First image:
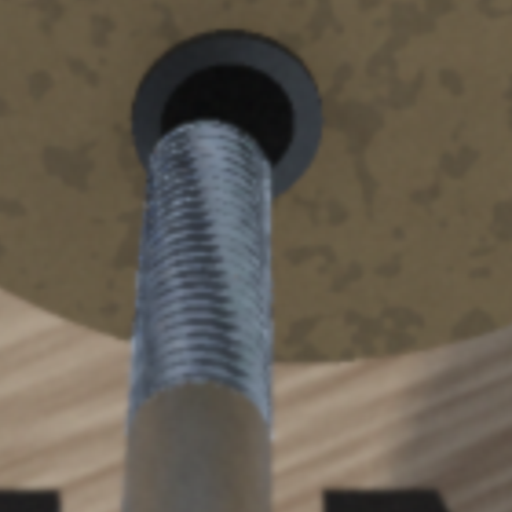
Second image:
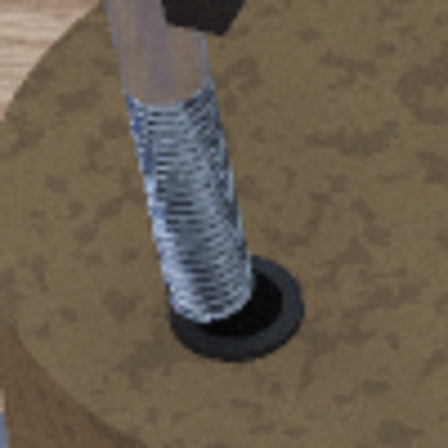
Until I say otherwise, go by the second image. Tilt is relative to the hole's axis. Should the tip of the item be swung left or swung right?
It should be swung left.
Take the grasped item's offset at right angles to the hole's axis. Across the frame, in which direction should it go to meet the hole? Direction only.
right
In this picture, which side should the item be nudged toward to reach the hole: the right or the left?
It should be nudged toward the right.
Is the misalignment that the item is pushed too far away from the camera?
No
